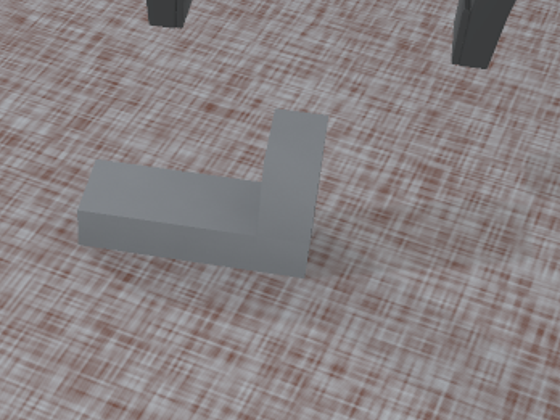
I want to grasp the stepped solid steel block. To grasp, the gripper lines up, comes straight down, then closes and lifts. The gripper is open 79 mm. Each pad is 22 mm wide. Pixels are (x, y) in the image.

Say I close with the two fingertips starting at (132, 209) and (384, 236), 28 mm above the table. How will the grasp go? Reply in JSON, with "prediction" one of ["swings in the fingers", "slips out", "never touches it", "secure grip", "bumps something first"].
{"prediction": "secure grip"}
